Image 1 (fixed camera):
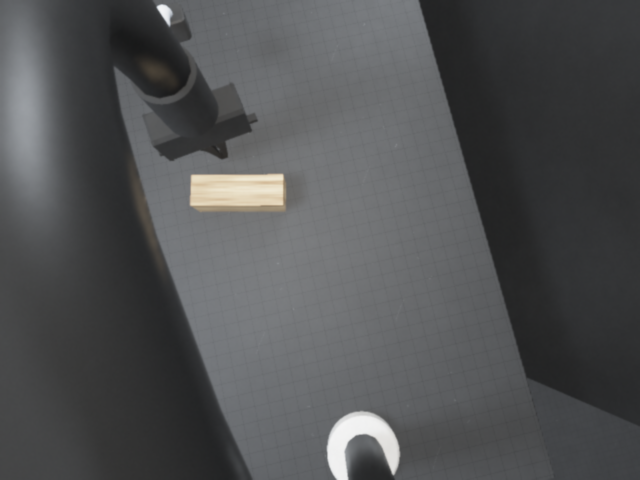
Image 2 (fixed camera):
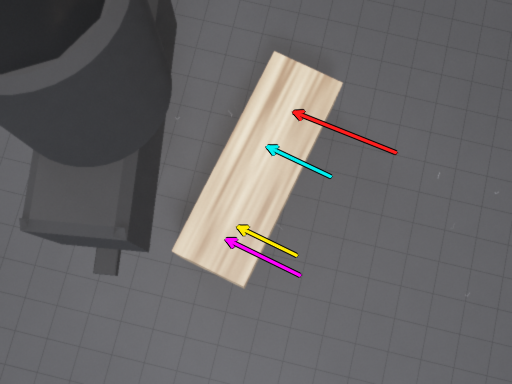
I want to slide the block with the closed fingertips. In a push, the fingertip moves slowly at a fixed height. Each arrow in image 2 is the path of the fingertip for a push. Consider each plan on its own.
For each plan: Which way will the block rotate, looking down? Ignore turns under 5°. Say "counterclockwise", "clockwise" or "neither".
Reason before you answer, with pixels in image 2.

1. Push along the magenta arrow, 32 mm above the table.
Center of mass: [259, 172]
Path: [299, 275] to [227, 239]
Looking along the push, its line passes 42 mm left of the center of mass.
Pushing on the left turns it clockwise.
Answer: clockwise

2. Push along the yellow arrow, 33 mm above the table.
Center of mass: [259, 172]
Path: [296, 255] to [238, 227]
Looking along the push, its line passes 33 mm left of the center of mass.
Pushing on the left turns it clockwise.
Answer: clockwise
